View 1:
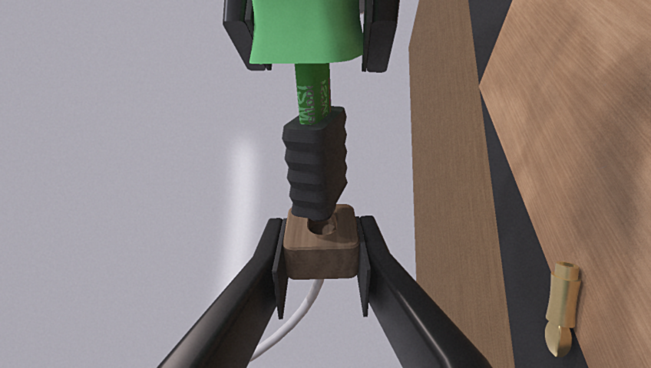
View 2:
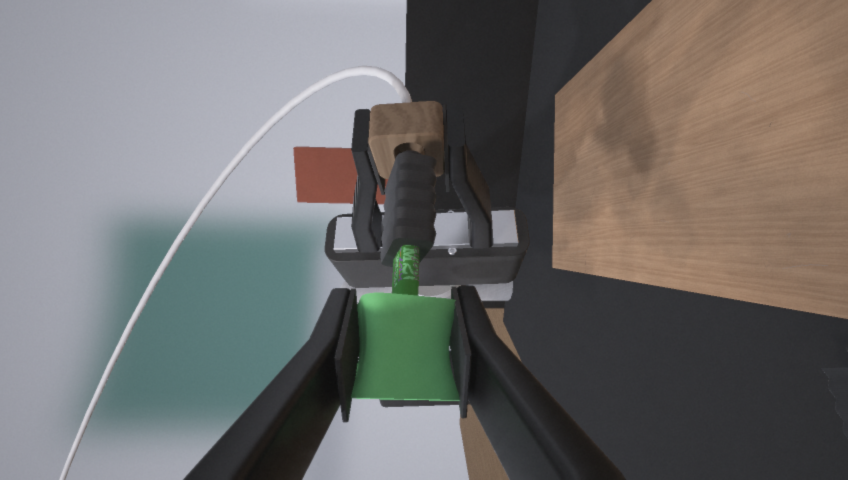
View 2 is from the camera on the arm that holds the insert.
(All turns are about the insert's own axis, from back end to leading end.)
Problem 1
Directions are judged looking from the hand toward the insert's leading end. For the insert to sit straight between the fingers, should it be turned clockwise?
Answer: No
